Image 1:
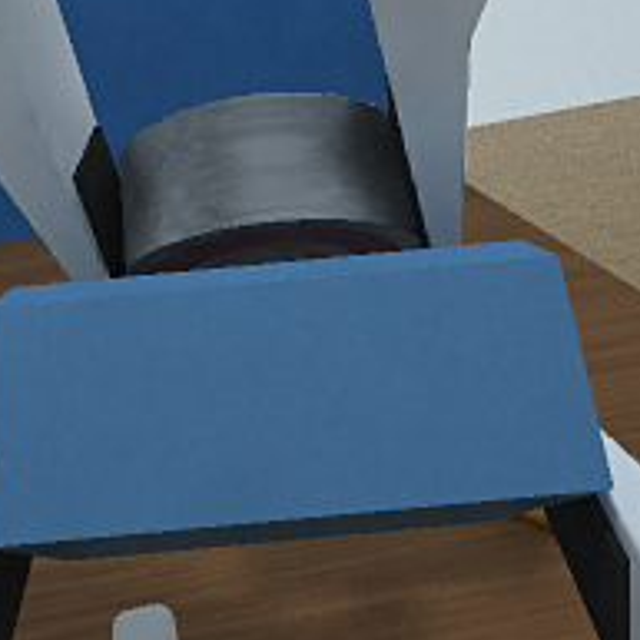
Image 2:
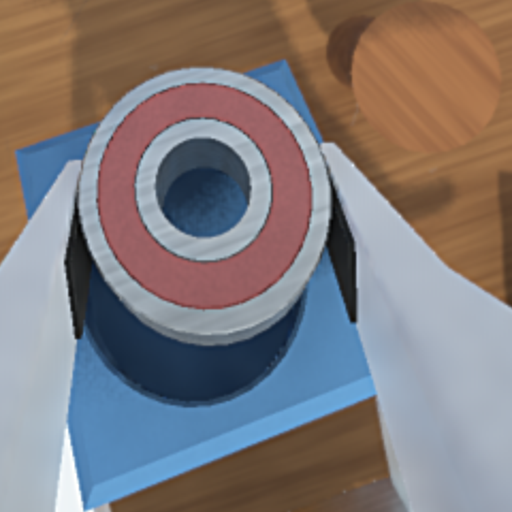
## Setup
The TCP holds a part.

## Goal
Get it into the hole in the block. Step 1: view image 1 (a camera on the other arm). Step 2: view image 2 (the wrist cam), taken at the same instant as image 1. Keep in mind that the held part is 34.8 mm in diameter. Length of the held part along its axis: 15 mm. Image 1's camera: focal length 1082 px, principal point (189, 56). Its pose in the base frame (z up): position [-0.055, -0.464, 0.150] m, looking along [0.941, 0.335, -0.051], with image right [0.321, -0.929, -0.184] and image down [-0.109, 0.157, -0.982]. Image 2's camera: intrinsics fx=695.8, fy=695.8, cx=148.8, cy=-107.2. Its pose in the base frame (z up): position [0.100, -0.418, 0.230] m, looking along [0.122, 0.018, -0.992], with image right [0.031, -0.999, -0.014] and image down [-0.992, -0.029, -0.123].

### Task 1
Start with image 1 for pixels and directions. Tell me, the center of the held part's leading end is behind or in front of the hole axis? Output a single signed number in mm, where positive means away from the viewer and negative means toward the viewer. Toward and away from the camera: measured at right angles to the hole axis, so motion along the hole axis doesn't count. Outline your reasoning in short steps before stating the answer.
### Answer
Leading end at (274, 268), hole at (240, 318)
Gap along the axis ≈ 6.5 mm
Pushed straight in, it lands at (280, 323)
Its miss has a component of 9.3 px away from the viewer
Scale that way ≈ 1.93 px/mm
Offset = 9.3 / 1.93 = 4.8 mm
=> 4.8
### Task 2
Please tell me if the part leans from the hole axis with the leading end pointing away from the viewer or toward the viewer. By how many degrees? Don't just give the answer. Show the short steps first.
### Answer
Leading end at (274, 268)
10 mm back along its center line: (264, 187)
If it were straight, that would be at (264, 187)
The difference has a component of 0.5 px away from the viewer
At about 2.7 px/mm, that's 0.5 / 2.7 = 0.2 mm
Its back end leans asin(0.2 / 10) = 1° that way, so its leading end points toward the viewer
=> 1 degree toward
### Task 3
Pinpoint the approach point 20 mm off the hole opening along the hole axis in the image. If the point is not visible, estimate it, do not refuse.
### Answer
(222, 150)
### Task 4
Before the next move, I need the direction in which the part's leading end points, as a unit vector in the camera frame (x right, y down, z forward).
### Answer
[0.08, 0.89, -0.46]
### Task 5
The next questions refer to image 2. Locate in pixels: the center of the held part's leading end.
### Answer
(205, 211)
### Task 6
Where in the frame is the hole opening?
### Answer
(188, 260)
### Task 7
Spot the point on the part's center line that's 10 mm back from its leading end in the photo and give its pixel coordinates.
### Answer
(203, 194)
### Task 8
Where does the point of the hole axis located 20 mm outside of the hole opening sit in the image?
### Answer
(182, 235)
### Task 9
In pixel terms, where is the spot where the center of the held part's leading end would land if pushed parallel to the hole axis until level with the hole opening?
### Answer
(205, 220)
